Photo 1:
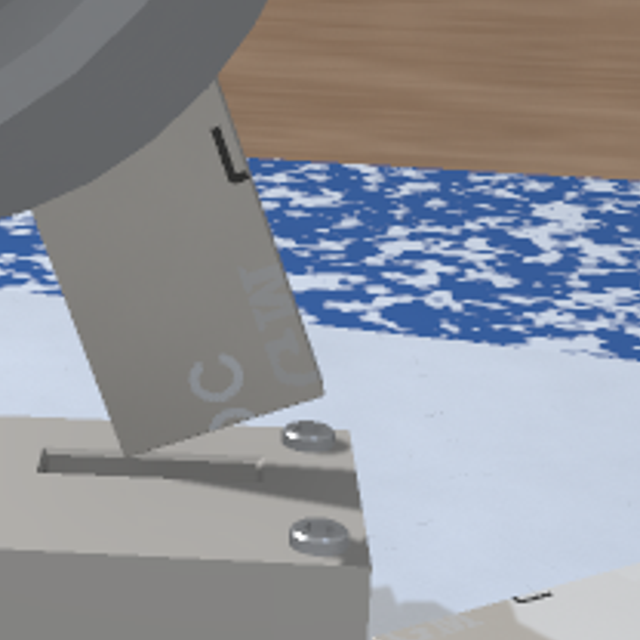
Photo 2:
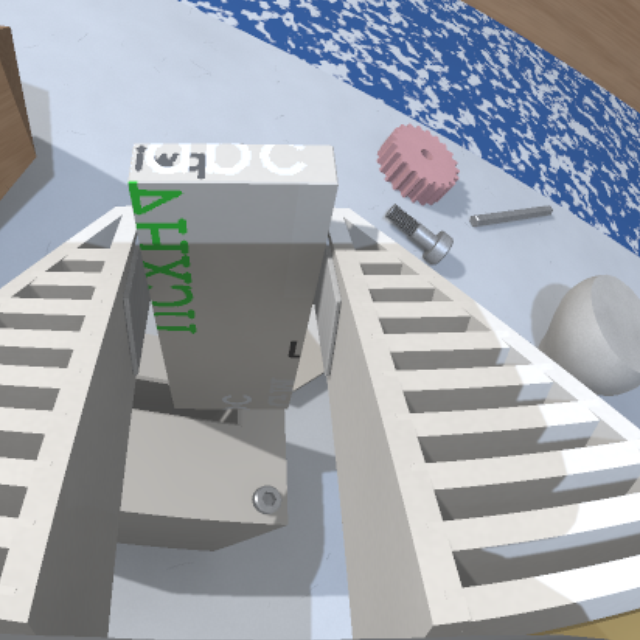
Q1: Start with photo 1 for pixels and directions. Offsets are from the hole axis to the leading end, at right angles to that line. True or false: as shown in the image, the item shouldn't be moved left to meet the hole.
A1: False
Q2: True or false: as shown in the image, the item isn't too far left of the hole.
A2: True
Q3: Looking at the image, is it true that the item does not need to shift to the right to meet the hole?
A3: Yes
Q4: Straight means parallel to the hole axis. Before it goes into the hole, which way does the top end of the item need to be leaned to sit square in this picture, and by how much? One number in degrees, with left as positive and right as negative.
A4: -21°
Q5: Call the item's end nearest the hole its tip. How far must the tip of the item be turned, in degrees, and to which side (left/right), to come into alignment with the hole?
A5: 21 degrees, left
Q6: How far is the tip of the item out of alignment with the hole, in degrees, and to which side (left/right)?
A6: 21 degrees, right
